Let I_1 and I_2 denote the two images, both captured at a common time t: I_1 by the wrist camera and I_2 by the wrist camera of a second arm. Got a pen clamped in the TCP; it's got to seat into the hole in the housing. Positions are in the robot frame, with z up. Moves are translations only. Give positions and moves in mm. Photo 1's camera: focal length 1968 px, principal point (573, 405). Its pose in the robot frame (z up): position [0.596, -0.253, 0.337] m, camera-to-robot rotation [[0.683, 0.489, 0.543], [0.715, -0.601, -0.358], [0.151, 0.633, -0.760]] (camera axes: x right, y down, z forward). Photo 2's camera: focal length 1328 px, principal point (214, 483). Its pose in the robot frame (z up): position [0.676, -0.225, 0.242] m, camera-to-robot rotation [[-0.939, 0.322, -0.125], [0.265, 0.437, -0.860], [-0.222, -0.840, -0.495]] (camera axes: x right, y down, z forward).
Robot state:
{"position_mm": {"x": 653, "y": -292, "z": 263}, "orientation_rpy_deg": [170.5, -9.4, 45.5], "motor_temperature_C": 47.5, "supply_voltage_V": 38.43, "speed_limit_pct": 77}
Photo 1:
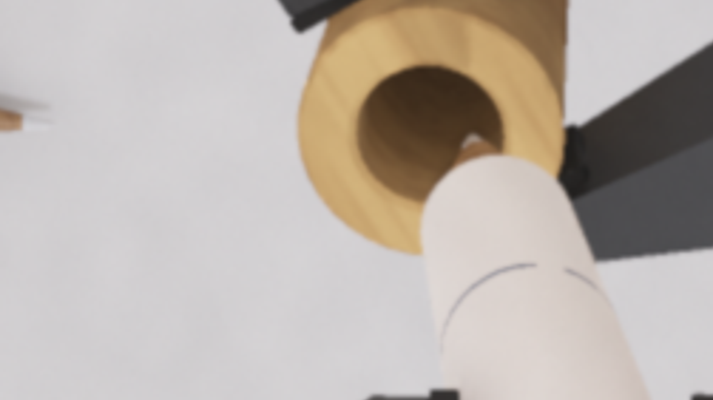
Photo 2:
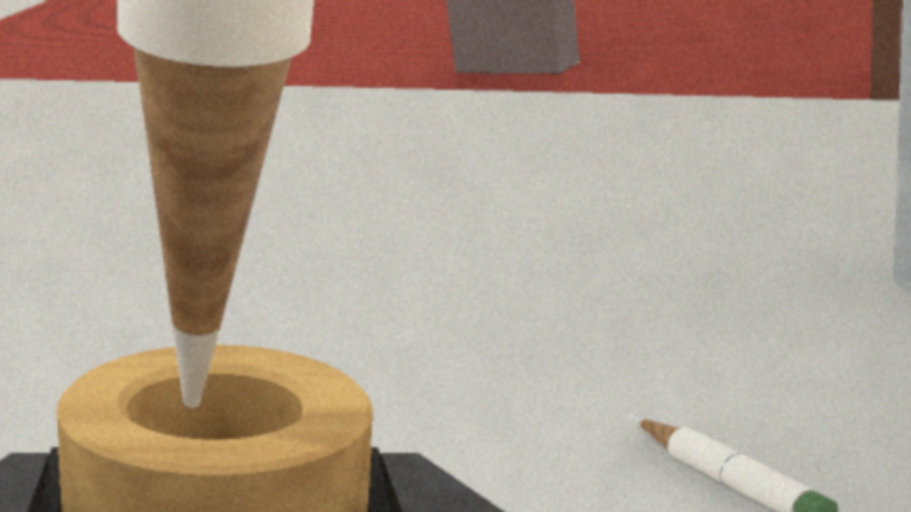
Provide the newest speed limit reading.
77%

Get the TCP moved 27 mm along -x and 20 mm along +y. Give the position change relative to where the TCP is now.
{"x": -27, "y": 20, "z": 0}
